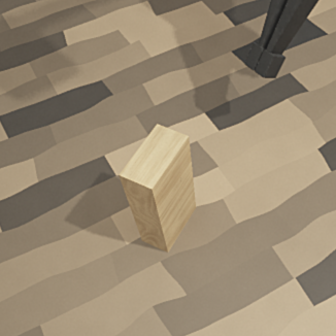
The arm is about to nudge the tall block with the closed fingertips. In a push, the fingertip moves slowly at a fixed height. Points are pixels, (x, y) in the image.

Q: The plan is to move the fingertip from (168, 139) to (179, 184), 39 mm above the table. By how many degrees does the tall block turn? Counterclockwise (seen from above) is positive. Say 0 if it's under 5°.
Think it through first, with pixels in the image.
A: In the image, it goes mostly down.
The center of mass is at (163, 193).
The push's line passes right of the center of mass.
Pushing down, right of the center of mass, turns it clockwise.
Answer: -26
